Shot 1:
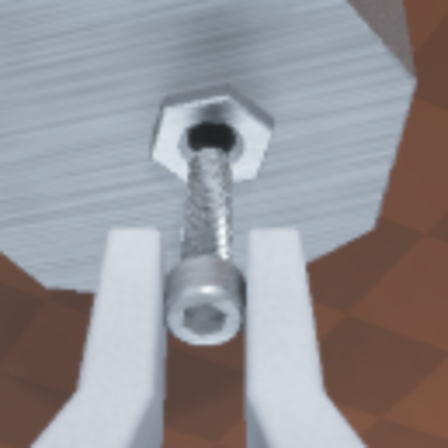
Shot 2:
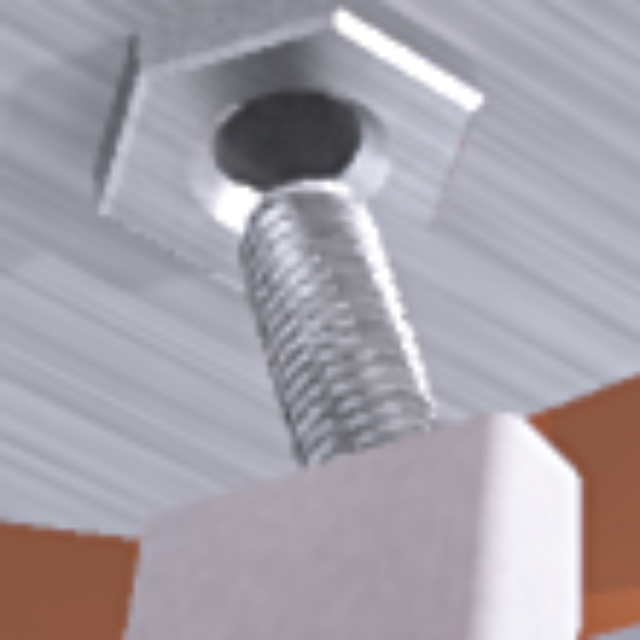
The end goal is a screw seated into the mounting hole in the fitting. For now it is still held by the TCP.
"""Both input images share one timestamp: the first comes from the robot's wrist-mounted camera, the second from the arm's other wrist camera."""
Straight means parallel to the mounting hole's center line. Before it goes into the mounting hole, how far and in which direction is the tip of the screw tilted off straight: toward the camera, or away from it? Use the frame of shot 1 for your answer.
6° away from the camera

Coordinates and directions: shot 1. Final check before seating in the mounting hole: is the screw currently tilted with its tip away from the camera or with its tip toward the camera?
It is tilted with its tip 6° away from the camera.
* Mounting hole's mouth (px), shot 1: (211, 145)
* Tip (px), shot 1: (210, 165)
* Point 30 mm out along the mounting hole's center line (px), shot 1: (205, 320)
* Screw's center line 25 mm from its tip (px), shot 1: (205, 296)
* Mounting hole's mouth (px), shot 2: (290, 162)
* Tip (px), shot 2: (301, 229)
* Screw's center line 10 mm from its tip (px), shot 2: (354, 400)
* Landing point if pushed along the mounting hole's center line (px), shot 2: (290, 162)
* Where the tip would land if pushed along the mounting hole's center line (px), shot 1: (211, 145)
